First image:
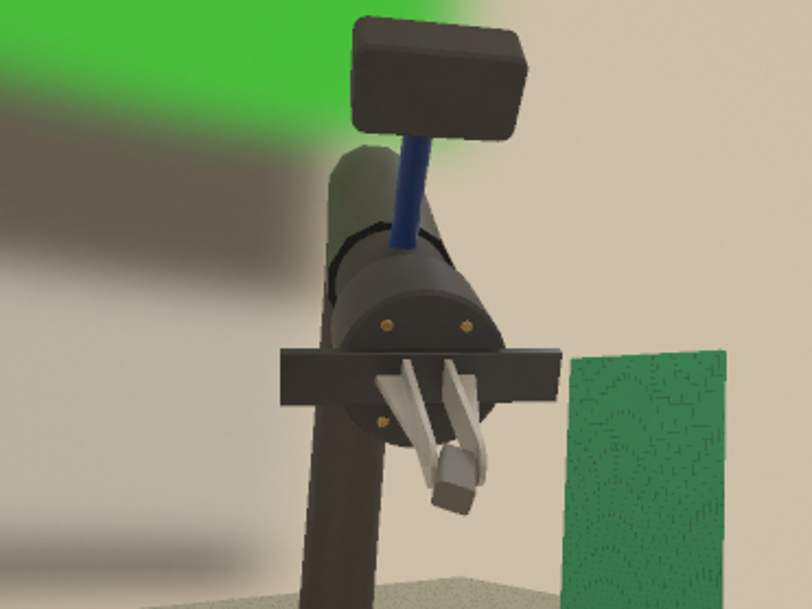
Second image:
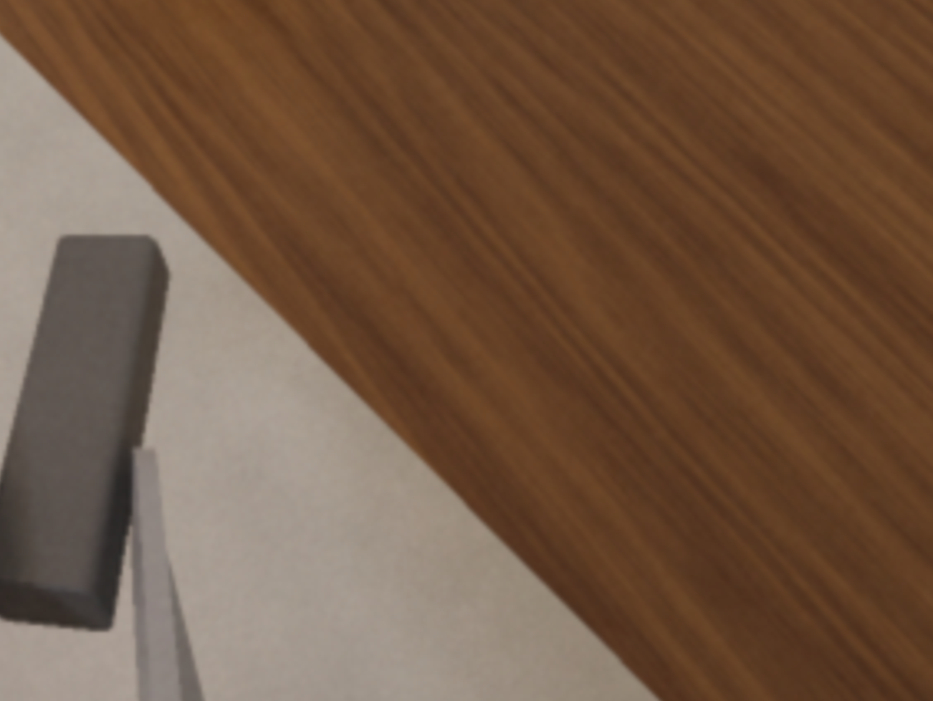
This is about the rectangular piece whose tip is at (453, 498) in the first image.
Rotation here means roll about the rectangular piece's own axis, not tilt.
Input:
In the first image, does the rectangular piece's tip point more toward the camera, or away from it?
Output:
Toward
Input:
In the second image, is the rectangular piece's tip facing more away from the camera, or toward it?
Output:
Away
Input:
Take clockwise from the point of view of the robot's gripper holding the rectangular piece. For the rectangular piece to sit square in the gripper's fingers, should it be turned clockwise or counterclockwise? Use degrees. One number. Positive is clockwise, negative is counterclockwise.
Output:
17
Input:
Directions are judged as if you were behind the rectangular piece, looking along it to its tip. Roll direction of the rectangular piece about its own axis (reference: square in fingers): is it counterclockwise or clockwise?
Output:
Counterclockwise
